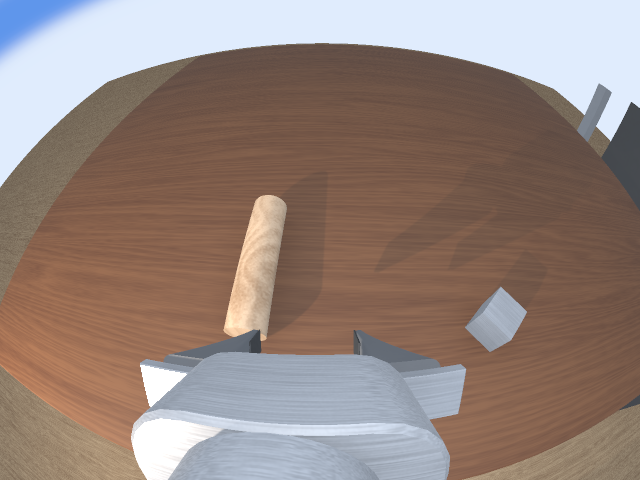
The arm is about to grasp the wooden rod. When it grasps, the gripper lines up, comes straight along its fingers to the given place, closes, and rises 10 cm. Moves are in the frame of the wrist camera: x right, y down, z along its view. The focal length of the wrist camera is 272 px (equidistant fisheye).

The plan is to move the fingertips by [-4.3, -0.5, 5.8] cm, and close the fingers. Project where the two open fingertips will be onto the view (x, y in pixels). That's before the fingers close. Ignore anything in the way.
[225, 307] and [292, 309]

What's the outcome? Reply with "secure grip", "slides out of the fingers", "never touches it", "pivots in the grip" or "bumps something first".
secure grip
